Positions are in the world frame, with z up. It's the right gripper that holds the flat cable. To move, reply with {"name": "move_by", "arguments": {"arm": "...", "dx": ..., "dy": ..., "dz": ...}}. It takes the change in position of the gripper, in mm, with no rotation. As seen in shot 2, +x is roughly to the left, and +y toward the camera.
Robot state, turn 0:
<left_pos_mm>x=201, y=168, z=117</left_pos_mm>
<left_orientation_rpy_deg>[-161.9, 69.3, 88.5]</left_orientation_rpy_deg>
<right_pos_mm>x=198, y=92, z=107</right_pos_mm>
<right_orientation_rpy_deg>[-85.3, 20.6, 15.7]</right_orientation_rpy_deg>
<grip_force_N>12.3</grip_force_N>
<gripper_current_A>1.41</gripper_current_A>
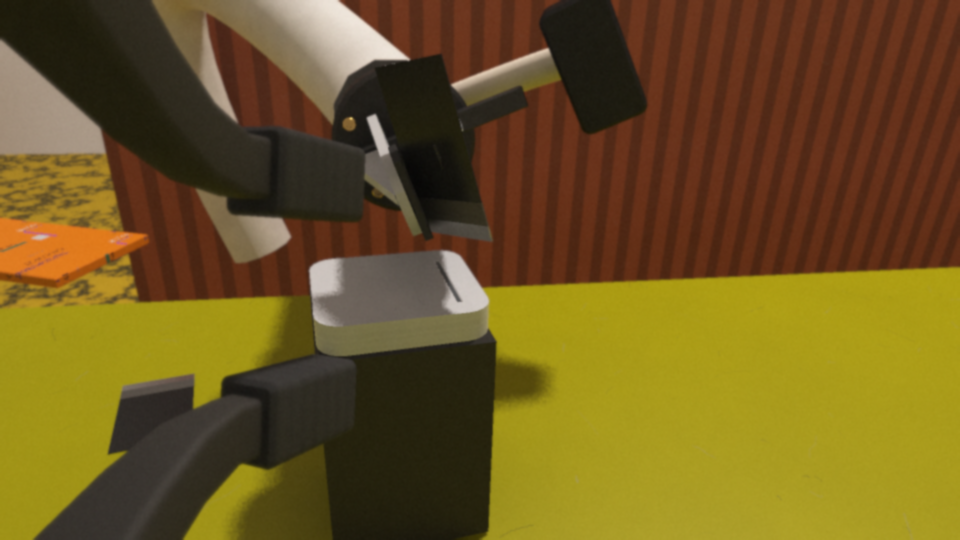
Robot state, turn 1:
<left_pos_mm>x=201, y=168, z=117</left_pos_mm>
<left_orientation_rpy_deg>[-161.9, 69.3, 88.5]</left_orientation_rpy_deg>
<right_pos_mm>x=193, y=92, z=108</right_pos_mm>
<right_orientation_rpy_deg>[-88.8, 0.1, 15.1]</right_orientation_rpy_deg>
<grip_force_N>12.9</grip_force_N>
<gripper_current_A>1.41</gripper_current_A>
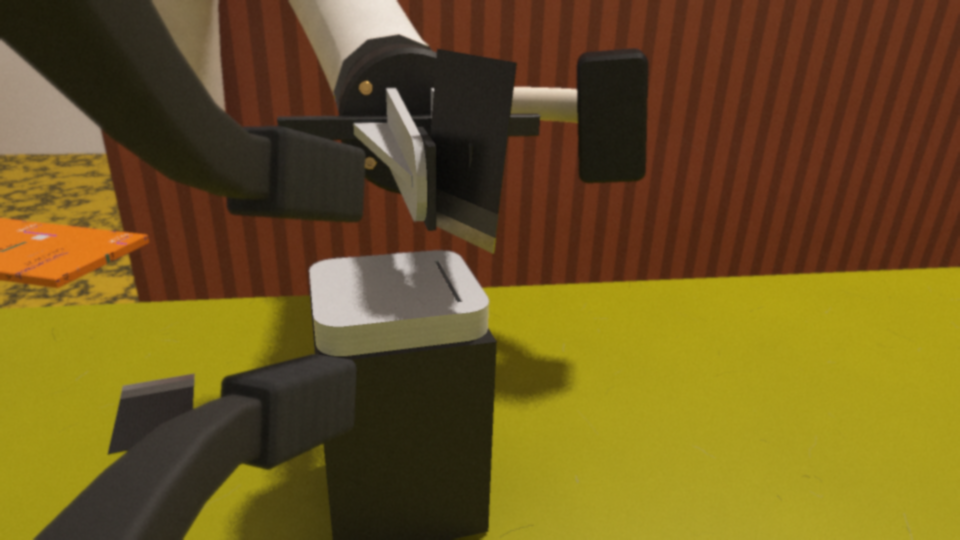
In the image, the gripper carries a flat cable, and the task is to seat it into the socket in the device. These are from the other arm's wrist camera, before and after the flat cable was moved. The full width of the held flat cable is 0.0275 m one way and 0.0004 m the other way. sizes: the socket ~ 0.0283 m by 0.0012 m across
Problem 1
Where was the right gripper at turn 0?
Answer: x=198, y=92, z=107
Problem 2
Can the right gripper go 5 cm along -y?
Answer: {"name": "move_by", "arguments": {"arm": "right", "dx": 0, "dy": -50, "dz": 0}}
